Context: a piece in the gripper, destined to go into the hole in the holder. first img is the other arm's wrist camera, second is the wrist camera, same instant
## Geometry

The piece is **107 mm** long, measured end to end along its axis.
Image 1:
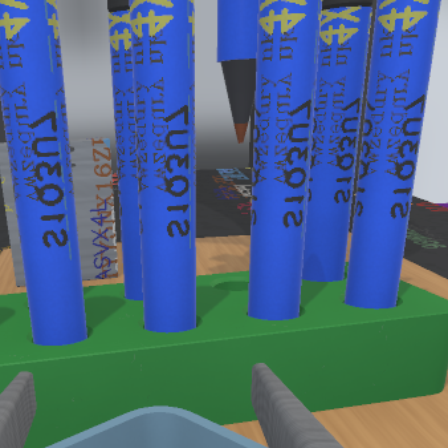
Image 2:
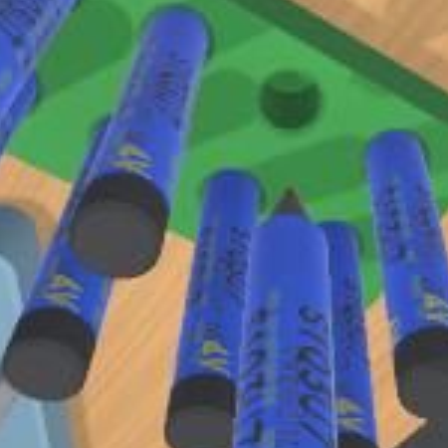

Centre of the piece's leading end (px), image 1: (240, 143)
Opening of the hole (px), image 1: (236, 283)
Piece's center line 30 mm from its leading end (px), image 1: (243, 21)
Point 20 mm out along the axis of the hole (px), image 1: (238, 219)
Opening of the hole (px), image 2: (290, 103)
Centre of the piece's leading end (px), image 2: (289, 190)
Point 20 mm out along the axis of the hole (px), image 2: (289, 141)
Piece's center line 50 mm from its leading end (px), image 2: (286, 352)
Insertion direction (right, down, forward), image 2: [0.00, -0.59, 0.81]
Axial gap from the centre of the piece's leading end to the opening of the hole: 41.4 mm
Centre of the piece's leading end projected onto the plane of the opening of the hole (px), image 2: (290, 103)
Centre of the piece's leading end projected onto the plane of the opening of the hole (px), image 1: (237, 283)
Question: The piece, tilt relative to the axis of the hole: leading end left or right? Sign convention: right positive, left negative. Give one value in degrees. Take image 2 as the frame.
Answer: 0
